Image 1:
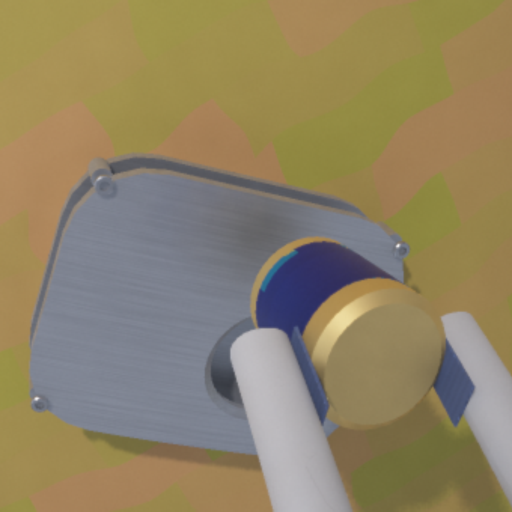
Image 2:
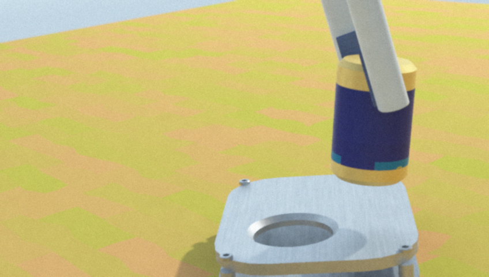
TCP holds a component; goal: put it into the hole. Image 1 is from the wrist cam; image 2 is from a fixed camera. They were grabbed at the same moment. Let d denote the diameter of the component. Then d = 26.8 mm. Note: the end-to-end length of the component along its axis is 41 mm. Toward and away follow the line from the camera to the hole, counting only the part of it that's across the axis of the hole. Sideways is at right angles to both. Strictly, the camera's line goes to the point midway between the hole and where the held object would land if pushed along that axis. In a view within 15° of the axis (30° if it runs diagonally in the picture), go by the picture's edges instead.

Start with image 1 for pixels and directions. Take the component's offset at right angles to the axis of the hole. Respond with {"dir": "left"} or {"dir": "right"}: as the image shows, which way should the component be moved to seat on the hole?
{"dir": "left"}
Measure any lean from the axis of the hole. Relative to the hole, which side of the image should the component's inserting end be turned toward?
Right
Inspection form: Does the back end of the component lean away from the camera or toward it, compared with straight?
The back end leans 6° toward the camera.
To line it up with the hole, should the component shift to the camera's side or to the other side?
the other side
